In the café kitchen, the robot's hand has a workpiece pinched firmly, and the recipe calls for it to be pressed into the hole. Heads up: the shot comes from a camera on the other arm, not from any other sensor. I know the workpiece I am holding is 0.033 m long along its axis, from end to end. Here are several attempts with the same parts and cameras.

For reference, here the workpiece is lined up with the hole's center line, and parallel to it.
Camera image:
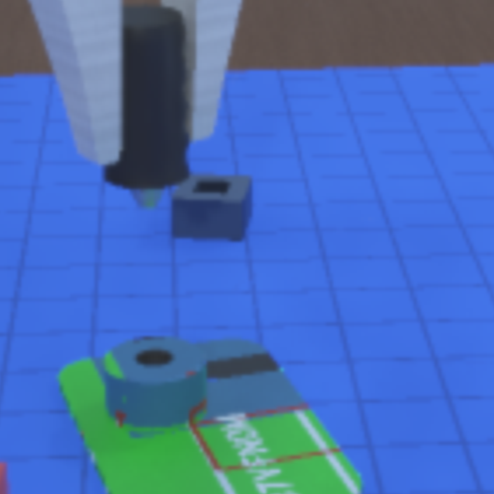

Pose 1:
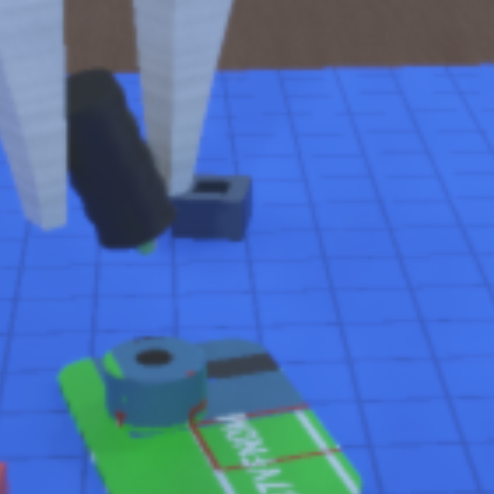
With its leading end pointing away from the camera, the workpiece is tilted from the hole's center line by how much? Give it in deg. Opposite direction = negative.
+10
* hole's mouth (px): (154, 357)
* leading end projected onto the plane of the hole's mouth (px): (152, 350)

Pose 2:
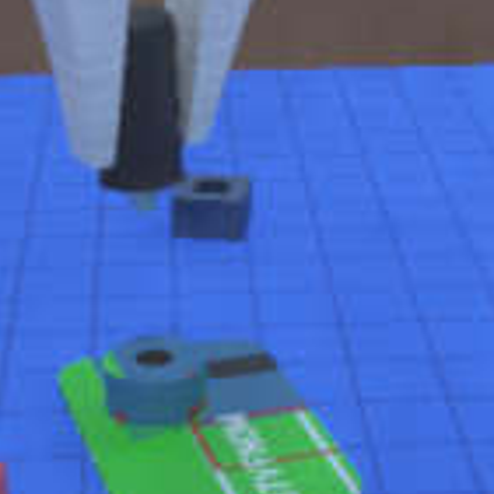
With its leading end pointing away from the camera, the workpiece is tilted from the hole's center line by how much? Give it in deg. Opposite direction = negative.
-1
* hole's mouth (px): (154, 357)
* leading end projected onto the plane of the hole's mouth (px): (150, 361)

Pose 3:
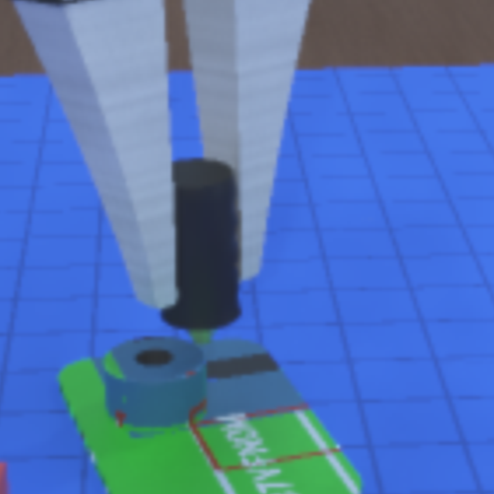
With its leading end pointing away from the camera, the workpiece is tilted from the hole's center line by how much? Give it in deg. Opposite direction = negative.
+1
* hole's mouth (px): (154, 357)
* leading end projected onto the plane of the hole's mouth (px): (202, 341)

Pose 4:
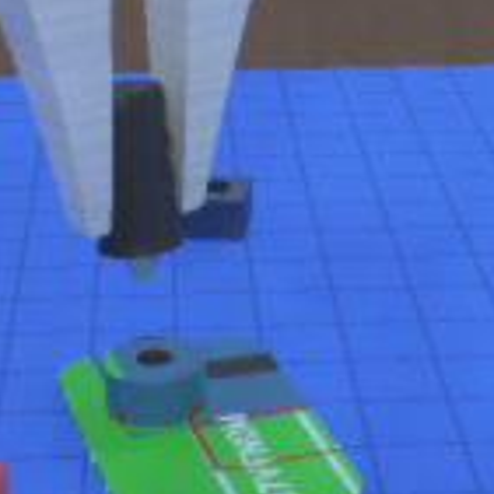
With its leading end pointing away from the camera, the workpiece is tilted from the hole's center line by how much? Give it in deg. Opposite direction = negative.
-6
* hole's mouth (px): (154, 357)
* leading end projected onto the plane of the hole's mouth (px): (148, 369)

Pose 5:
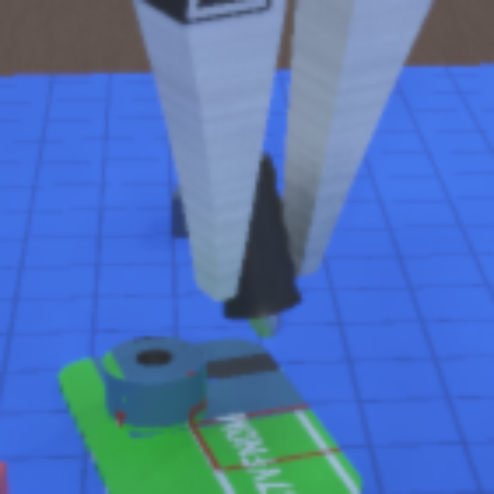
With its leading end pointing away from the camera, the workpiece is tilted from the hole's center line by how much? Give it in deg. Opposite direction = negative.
-10
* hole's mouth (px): (154, 357)
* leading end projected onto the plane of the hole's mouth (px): (268, 340)

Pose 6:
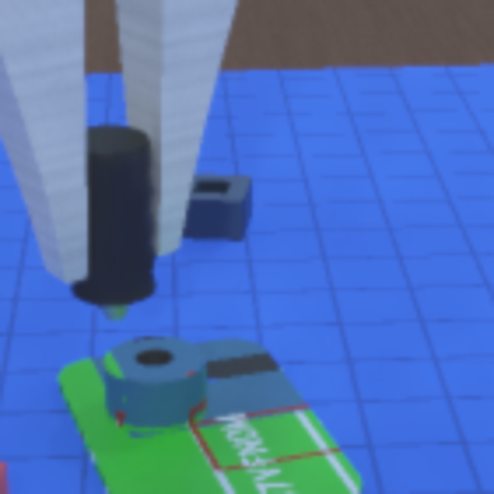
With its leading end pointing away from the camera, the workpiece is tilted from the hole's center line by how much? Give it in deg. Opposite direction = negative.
+1
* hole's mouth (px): (154, 357)
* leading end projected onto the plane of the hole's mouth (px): (117, 367)
